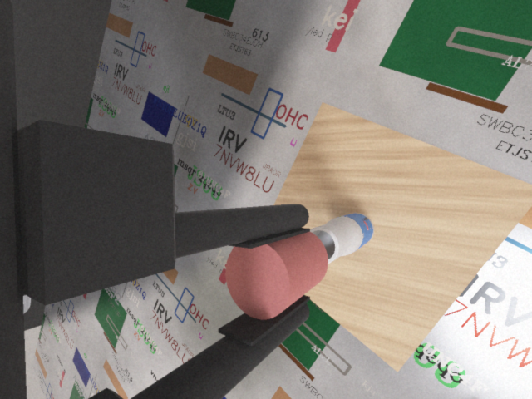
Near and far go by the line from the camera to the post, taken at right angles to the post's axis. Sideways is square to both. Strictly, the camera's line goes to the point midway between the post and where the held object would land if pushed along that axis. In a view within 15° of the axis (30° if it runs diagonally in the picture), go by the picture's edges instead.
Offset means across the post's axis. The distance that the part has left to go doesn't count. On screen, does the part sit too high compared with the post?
No
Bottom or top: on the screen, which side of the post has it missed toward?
bottom
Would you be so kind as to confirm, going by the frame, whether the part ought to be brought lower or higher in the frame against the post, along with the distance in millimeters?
Higher, 1 mm
